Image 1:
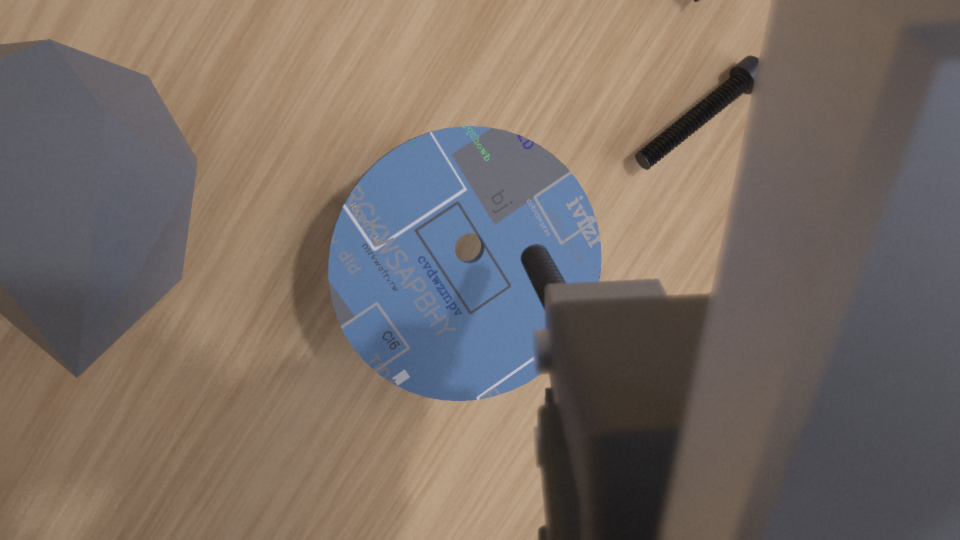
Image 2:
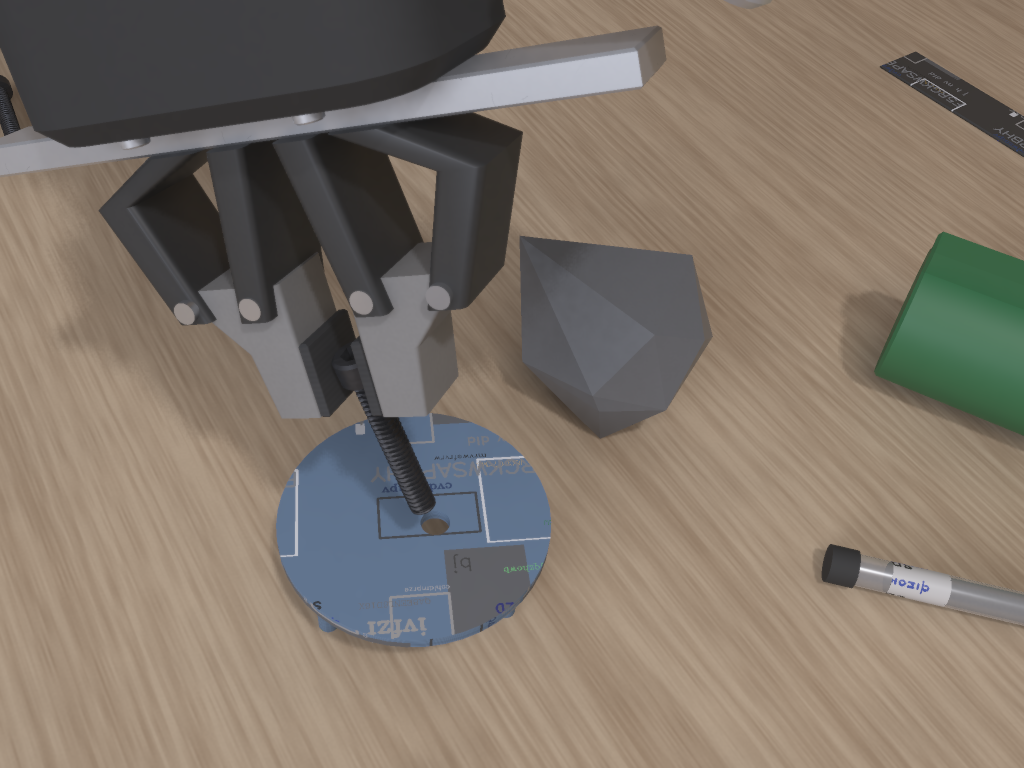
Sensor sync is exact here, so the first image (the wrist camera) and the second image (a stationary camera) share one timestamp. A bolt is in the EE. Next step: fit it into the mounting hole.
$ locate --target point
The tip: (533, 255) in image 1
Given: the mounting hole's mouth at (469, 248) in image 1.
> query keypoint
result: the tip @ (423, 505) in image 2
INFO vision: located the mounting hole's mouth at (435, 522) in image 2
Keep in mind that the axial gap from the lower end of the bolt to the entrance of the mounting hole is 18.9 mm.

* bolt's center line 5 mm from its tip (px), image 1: (541, 269)
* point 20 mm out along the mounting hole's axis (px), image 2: (437, 471)
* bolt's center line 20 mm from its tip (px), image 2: (392, 438)
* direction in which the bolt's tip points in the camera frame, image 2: [0.27, 0.76, 0.59]
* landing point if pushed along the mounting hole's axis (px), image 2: (422, 553)
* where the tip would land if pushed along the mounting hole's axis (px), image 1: (507, 241)
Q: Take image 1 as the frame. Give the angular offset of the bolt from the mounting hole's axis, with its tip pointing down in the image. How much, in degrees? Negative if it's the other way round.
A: -22
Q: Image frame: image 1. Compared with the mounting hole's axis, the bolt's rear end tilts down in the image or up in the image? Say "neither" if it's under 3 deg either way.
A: down
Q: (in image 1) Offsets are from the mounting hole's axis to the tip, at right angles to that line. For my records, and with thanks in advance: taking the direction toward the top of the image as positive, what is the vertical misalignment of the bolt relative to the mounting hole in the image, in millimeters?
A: +1 mm
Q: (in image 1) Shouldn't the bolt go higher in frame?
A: No
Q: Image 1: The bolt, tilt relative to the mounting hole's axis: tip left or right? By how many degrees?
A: right, 1 deg
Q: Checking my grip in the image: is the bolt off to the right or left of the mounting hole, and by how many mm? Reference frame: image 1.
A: Right, 9 mm
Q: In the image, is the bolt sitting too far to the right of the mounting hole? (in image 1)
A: Yes
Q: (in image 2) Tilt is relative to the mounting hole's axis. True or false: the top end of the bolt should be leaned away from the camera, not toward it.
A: False
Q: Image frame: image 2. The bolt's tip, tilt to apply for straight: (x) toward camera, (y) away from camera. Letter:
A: y
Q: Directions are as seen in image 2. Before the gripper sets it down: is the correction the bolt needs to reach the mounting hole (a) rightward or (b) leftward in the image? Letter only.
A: a
